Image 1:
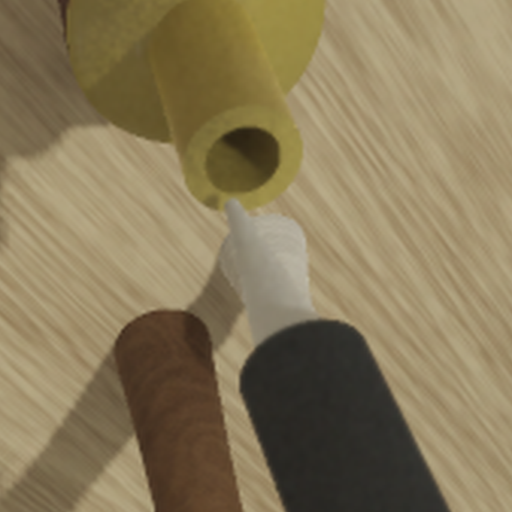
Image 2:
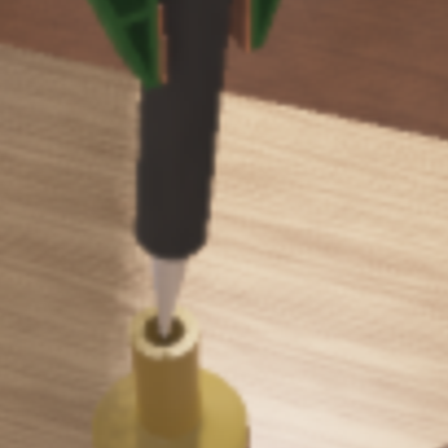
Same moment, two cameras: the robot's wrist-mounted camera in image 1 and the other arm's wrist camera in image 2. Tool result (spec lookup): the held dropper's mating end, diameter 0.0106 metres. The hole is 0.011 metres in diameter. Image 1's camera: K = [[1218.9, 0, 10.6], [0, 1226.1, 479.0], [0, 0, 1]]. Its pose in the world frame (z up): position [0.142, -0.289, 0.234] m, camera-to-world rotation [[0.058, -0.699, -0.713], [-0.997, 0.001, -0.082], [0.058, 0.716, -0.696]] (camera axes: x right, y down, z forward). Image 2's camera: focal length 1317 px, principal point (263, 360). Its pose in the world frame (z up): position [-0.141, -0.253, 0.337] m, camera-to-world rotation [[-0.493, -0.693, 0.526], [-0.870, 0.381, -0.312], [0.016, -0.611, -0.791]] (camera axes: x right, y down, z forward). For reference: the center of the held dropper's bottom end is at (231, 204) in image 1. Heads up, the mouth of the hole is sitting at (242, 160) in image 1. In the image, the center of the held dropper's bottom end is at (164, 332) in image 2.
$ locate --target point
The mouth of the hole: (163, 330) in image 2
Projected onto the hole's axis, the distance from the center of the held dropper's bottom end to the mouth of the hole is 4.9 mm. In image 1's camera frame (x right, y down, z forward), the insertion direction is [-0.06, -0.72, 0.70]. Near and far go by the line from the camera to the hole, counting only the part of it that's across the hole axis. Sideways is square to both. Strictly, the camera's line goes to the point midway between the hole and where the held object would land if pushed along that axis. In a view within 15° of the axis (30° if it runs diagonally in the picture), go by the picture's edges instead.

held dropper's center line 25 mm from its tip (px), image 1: (280, 318)
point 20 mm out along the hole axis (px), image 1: (271, 241)
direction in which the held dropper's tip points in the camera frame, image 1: [-0.14, -0.74, 0.66]
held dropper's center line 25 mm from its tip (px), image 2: (169, 263)
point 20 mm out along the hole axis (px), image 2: (160, 277)
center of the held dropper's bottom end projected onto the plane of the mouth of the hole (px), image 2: (165, 344)
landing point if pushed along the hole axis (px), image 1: (225, 186)

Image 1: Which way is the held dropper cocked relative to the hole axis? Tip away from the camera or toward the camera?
toward

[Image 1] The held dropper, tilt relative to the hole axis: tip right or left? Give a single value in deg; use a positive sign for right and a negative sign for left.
-3.3

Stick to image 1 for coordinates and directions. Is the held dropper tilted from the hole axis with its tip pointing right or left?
left

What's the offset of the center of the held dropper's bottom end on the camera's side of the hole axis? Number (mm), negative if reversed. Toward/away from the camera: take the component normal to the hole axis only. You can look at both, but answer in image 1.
-3.0

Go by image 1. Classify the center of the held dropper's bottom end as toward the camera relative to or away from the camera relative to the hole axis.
away

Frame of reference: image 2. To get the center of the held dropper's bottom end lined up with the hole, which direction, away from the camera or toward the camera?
away

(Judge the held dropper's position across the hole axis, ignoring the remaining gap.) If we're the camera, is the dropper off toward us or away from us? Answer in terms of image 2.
toward us
